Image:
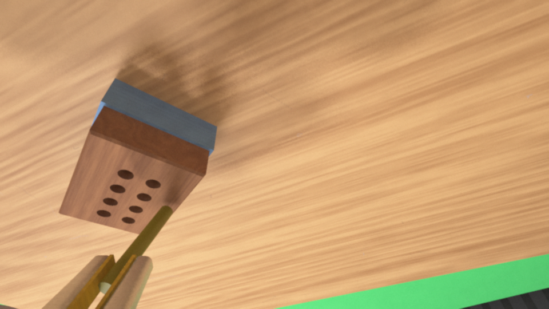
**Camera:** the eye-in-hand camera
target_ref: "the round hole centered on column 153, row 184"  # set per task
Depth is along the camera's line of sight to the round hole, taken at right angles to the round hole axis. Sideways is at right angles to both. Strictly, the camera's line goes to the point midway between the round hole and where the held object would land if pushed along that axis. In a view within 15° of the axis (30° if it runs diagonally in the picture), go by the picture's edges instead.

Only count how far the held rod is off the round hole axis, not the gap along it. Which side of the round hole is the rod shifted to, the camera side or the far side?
The far side, 13.0 mm.

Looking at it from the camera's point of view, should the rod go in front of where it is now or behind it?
front

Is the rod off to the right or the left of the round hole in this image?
The right

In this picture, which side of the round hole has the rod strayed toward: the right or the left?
It has strayed toward the right.

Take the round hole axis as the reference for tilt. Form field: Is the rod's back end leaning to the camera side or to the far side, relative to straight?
The back end leans 16° to the camera side.

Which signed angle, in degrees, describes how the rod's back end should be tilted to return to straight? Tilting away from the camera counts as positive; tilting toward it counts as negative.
+16°

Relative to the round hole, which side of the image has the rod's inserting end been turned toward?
Right

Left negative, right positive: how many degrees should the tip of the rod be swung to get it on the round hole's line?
-17°

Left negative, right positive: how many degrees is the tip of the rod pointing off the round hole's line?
17°
